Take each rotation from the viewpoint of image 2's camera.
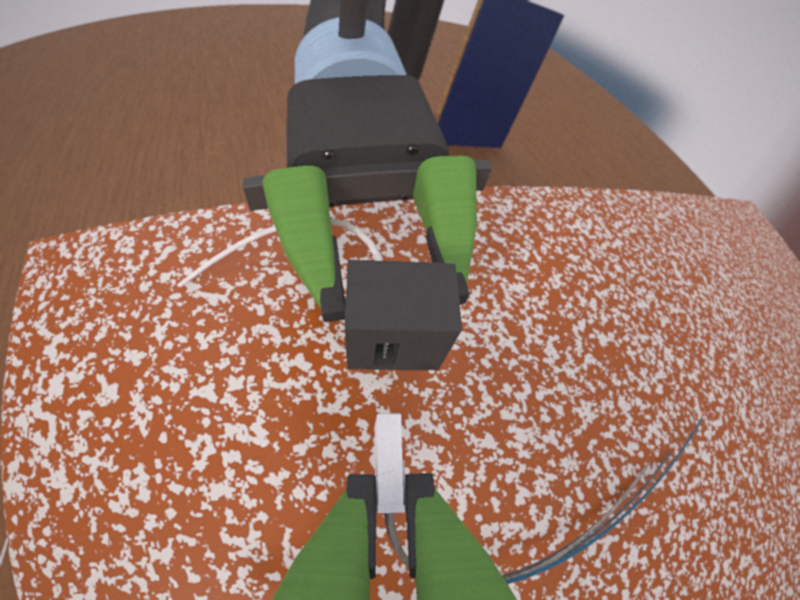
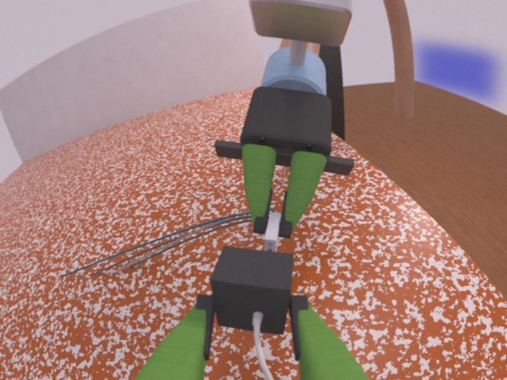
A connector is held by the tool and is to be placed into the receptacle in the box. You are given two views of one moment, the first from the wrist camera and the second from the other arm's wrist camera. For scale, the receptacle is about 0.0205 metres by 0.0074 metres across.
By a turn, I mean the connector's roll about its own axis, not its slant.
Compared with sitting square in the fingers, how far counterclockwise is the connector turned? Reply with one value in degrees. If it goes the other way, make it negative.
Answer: 4
